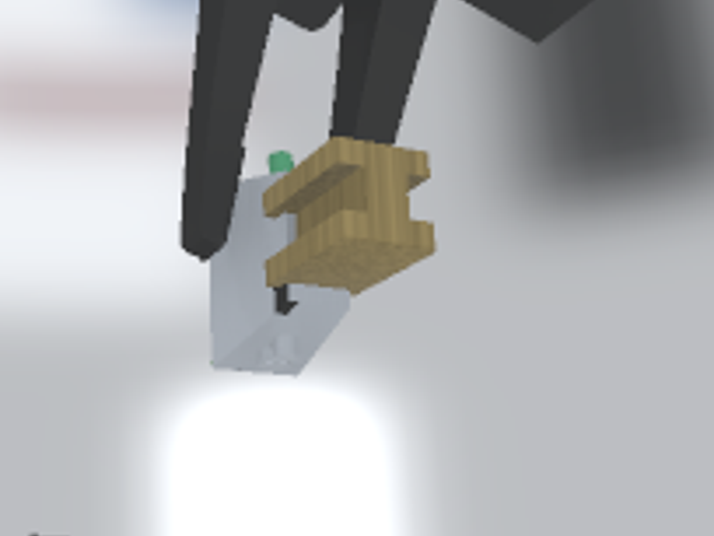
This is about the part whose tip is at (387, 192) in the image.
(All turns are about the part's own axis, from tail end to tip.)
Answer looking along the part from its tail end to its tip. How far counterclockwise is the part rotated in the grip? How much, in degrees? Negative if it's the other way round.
-16.5
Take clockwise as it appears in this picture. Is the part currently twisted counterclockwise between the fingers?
yes
